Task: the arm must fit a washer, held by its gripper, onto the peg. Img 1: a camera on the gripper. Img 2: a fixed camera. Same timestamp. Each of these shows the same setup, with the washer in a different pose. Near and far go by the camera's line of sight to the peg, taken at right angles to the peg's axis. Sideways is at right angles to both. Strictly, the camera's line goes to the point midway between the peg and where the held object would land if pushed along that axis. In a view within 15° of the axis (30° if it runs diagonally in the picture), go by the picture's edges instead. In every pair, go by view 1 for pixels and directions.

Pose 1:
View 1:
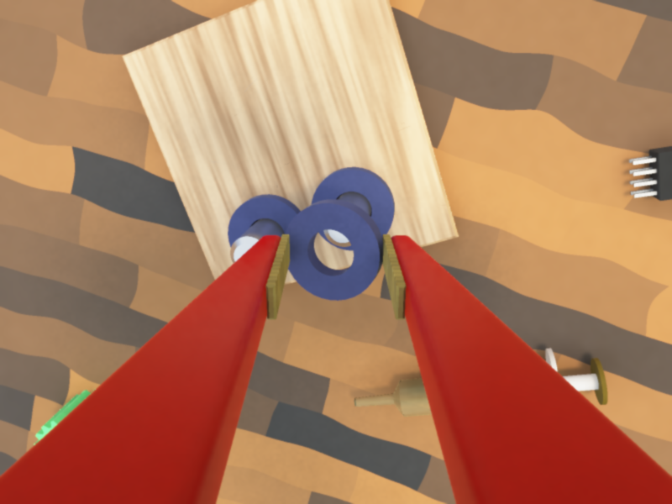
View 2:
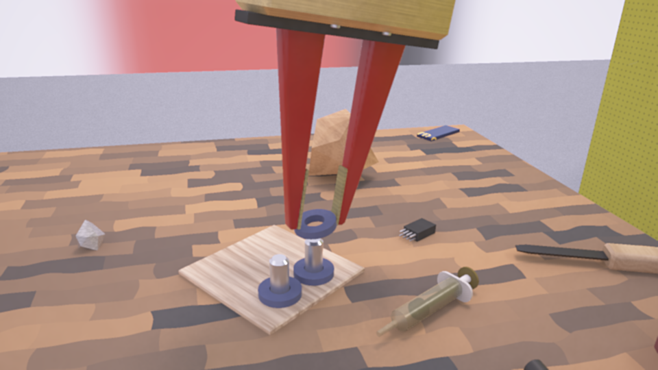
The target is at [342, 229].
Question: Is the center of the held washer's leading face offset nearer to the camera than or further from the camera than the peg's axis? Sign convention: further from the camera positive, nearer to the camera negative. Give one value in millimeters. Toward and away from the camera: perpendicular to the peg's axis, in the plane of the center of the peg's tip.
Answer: 2.4
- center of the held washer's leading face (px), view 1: [336, 247]

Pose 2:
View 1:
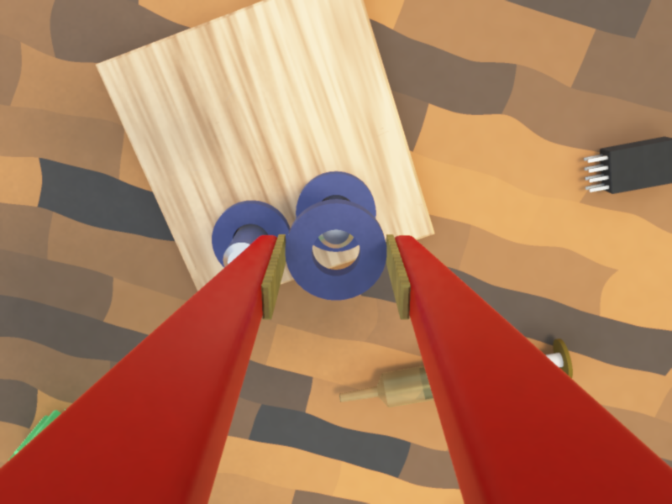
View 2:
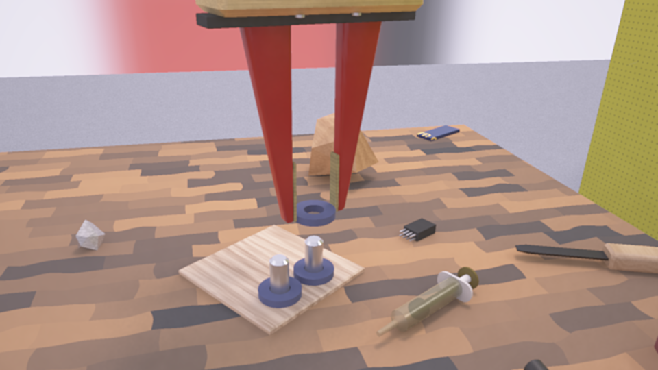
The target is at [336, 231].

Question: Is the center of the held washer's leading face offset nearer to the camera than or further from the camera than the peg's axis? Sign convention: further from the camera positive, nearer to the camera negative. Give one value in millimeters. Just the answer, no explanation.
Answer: 0.0
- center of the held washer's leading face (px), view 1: [336, 247]

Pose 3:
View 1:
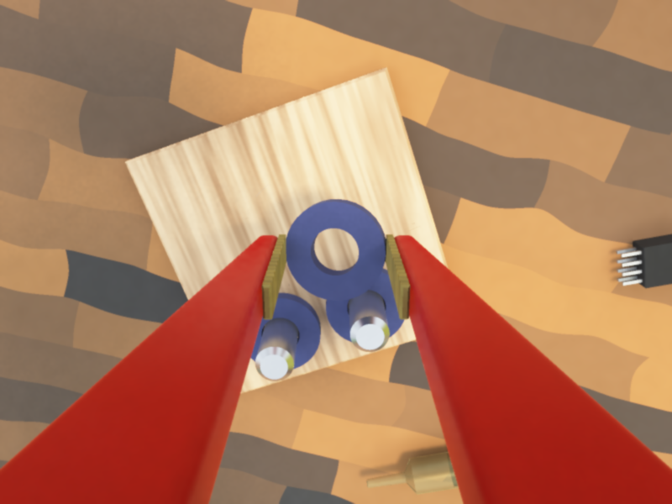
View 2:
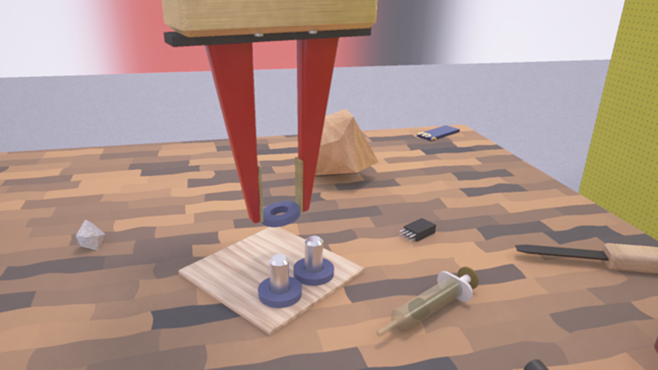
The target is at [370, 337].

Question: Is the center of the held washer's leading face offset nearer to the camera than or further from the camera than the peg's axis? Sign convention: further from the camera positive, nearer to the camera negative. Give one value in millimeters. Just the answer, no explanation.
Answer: -31.1
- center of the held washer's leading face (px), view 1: [337, 247]
